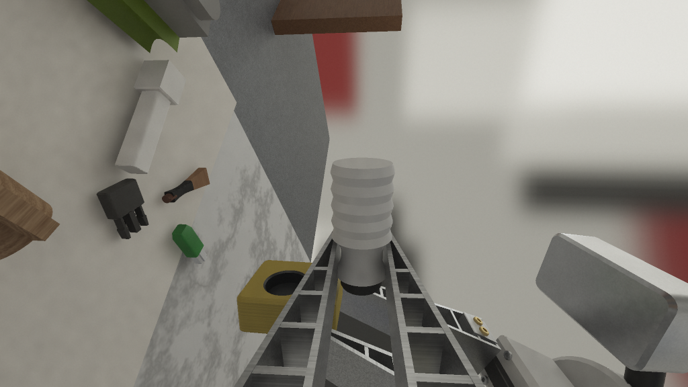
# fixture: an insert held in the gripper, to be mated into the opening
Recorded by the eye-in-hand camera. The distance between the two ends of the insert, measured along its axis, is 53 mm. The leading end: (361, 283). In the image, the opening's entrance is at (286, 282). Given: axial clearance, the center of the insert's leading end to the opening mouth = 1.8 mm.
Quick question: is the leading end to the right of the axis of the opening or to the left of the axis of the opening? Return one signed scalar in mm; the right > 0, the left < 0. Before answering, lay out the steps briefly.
Leading end at (361, 283), opening at (286, 282)
Gap along the axis ≈ 1.8 mm
Pushed straight in, it lands at (360, 286)
Its miss has a component of 74.5 px to the right
Scale that way ≈ 2.26 px/mm
Offset = 74.5 / 2.26 = 33.0 mm
Final answer: 33.0

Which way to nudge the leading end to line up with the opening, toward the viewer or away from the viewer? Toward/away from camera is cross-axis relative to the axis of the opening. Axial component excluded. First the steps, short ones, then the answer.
Leading end at (361, 283), opening at (286, 282)
Gap along the axis ≈ 1.8 mm
Pushed straight in, it lands at (360, 286)
Its miss has a component of 7.2 px toward the viewer
Scale that way ≈ 1.3 px/mm
Offset = 7.2 / 1.3 = 5.5 mm
Final answer: away

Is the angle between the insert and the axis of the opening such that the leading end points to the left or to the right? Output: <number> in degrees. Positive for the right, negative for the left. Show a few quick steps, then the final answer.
Leading end at (361, 283)
50 mm back along its center line: (362, 171)
If it were straight, that would be at (364, 170)
The difference has a component of 2.9 px to the left
At about 2.55 px/mm, that's 2.9 / 2.55 = 1.1 mm
Its tail end leans asin(1.1 / 50) = 1° that way, so its leading end points to the right
Final answer: 1

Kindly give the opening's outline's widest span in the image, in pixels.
42

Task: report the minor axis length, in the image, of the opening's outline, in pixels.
23

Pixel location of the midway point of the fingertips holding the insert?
(361, 246)

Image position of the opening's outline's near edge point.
(283, 294)

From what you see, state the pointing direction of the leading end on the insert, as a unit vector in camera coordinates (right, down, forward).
[0.00, 0.96, 0.29]

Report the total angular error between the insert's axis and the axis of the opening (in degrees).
2
